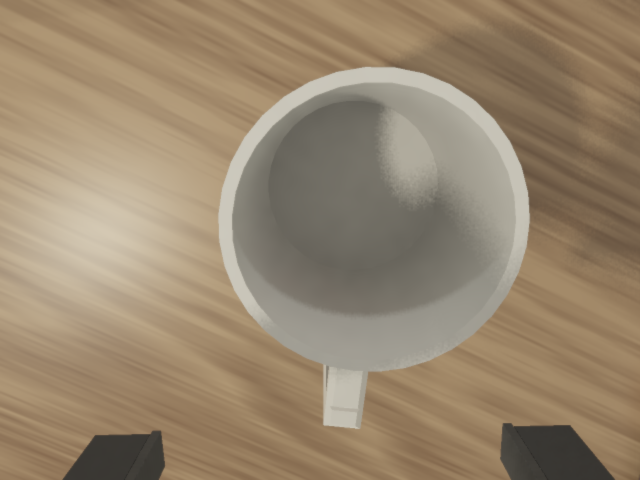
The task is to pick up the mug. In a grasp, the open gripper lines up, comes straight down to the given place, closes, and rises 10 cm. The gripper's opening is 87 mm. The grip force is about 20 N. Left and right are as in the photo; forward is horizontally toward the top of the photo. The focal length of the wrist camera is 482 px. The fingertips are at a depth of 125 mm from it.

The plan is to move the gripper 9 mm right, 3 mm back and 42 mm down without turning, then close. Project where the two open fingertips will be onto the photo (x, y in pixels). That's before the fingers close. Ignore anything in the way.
[229, 377] and [482, 371]

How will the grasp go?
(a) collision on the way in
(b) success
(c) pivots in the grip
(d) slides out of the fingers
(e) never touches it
b
